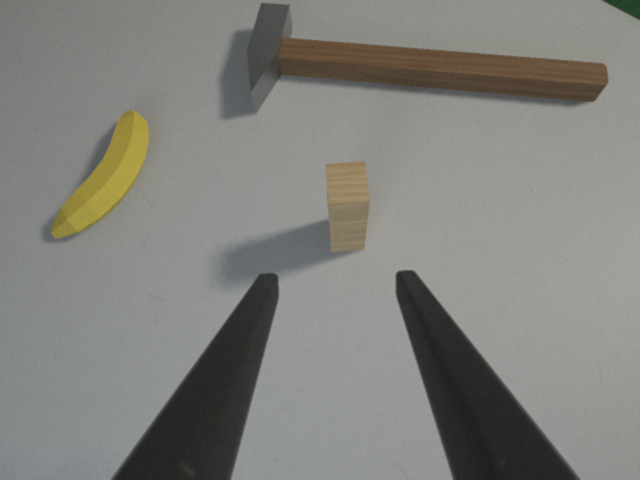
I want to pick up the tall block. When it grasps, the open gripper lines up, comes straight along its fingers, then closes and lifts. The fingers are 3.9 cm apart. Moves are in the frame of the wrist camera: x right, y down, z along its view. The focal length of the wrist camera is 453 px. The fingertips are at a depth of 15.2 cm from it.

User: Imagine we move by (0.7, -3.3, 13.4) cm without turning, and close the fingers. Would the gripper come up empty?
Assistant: No.
